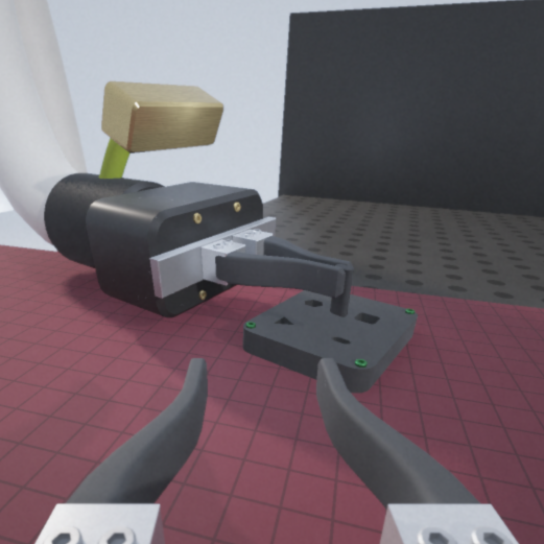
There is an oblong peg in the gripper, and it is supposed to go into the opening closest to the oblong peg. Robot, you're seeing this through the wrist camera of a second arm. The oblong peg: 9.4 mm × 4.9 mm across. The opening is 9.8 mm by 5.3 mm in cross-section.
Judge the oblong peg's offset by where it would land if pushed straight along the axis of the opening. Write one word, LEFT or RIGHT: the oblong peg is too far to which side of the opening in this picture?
LEFT
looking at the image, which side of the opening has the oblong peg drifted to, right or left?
left
